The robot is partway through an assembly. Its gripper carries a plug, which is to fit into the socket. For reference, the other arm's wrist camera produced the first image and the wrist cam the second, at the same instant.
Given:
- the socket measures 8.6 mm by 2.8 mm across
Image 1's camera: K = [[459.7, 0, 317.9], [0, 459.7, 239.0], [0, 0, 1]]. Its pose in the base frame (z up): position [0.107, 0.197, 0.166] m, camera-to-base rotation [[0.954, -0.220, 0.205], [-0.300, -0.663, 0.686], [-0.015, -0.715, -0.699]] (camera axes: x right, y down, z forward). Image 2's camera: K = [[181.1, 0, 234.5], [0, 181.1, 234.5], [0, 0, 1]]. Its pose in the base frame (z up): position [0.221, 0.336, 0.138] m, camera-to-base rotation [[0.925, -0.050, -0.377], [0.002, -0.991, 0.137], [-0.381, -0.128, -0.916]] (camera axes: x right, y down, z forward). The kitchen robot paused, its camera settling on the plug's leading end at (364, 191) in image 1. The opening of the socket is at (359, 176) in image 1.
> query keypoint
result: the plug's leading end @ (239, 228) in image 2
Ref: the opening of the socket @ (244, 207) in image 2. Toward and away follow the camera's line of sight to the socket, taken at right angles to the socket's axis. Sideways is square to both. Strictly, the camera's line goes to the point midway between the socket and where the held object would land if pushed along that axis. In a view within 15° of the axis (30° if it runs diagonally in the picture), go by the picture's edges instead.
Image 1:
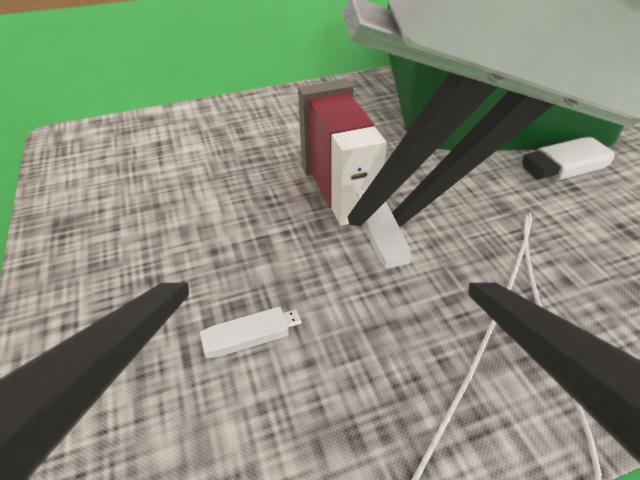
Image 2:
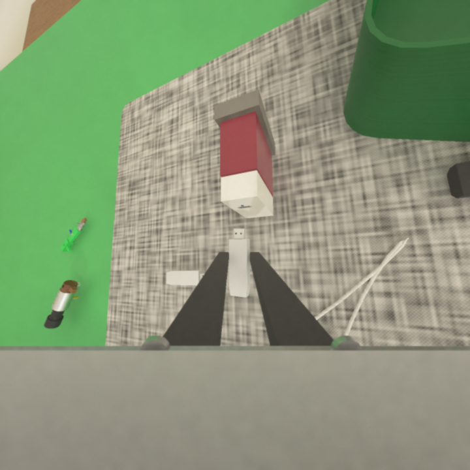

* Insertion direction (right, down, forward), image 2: [-0.01, -0.99, 0.14]
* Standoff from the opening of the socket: 14.9 mm
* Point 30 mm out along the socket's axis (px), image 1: (383, 212)

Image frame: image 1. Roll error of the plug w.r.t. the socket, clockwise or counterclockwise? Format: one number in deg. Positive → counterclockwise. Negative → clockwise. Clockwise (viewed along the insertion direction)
0.7

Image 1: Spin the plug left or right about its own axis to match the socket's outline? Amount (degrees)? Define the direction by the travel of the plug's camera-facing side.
Right, 0.7°

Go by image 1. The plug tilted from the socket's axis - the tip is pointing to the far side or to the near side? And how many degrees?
Near side, 4.2°
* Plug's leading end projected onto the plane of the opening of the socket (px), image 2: (238, 206)
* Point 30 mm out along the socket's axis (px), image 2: (245, 251)

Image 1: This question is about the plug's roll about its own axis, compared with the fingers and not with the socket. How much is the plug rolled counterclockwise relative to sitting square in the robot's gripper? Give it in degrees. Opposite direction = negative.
23.1

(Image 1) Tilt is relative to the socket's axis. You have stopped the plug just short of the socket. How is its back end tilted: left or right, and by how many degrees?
Left, 5.2°

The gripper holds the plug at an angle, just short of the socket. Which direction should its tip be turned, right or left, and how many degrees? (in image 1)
Left, 5.2 degrees
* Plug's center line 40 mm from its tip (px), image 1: (394, 255)

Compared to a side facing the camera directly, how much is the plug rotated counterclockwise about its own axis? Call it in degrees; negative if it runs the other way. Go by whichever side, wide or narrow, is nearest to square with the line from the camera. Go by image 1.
-22.3
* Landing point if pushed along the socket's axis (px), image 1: (353, 173)

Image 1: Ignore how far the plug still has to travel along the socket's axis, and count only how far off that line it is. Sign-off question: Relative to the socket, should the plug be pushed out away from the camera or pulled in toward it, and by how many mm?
Out away from the camera, 3.4 mm

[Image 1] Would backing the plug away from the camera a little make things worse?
No
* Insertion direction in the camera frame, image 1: [-0.31, -0.66, 0.68]
